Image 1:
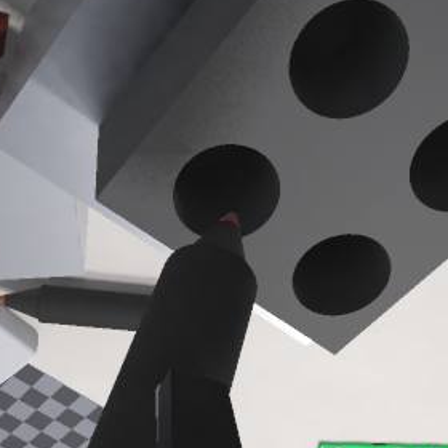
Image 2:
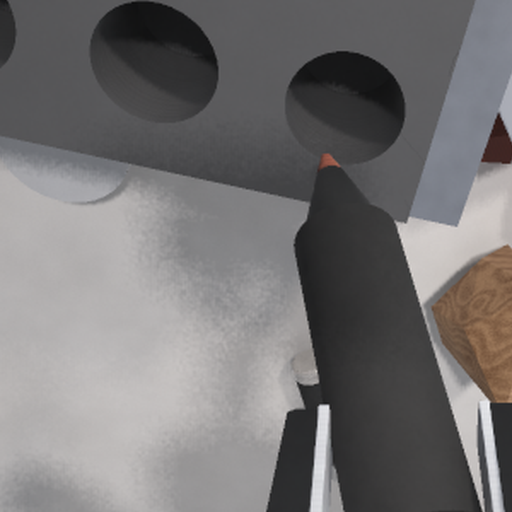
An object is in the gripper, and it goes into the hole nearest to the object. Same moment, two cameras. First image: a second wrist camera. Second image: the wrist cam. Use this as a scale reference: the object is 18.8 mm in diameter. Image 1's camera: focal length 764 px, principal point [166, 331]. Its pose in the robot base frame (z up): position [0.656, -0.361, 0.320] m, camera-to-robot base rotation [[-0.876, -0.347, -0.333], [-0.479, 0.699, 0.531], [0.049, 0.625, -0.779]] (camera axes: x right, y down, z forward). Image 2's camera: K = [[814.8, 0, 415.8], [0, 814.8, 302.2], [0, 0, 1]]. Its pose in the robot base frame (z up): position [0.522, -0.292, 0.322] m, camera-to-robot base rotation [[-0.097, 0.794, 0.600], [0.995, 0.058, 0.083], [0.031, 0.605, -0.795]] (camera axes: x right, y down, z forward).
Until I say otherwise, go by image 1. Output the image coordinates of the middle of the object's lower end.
[232, 215]
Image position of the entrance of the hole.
[226, 194]
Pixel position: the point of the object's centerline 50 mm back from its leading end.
[174, 382]
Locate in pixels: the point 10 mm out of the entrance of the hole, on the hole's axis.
[231, 216]
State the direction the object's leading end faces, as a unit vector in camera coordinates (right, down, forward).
[0.25, -0.67, 0.70]
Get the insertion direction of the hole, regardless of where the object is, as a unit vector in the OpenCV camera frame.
[-0.05, -0.63, 0.78]
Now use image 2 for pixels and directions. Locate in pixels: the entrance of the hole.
[345, 110]
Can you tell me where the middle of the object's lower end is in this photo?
[325, 156]
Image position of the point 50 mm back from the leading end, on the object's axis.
[376, 362]
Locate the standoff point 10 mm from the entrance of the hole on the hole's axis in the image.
[343, 131]
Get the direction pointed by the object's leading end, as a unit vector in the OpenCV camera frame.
[-0.23, -0.76, 0.60]
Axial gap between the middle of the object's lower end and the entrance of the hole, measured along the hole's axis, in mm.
16.6 mm
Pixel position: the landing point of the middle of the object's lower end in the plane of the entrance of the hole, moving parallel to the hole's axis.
[330, 120]
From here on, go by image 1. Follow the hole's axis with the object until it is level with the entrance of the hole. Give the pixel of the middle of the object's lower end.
[224, 179]
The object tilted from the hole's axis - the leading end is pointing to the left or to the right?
Right
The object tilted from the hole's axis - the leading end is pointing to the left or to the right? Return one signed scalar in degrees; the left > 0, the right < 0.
-18
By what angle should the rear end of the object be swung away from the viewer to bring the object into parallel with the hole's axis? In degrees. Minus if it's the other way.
-1
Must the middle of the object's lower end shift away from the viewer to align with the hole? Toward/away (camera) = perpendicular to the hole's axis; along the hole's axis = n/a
Yes
